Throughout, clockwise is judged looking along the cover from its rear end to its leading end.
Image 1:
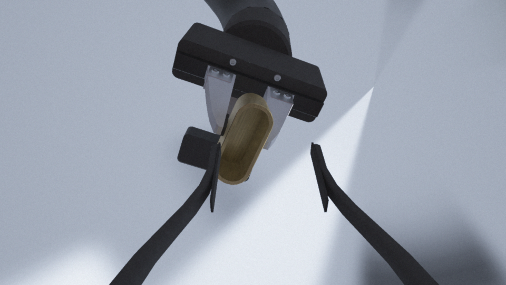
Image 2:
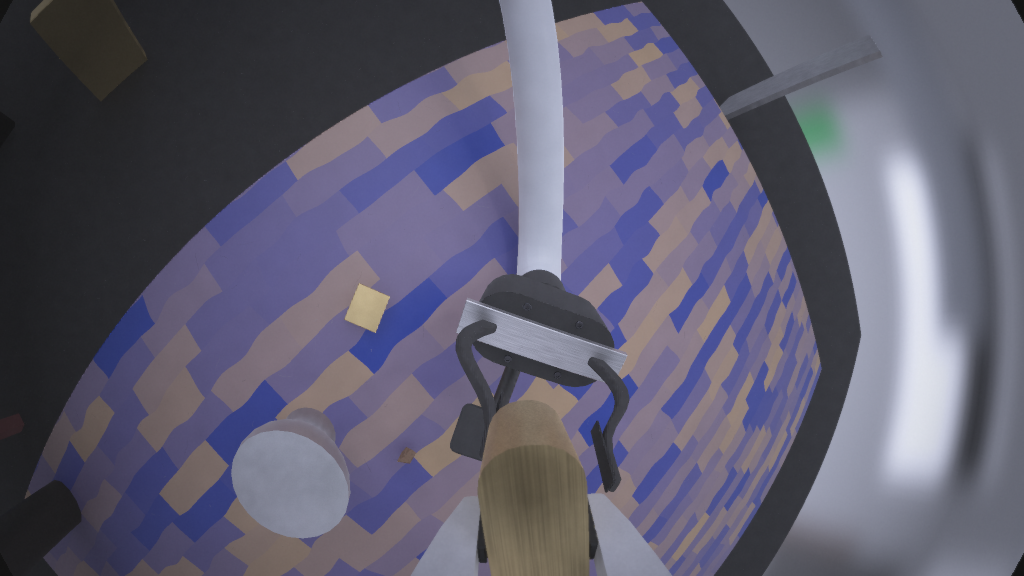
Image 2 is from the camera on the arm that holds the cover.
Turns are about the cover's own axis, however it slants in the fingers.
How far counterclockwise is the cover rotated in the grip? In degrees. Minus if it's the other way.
6
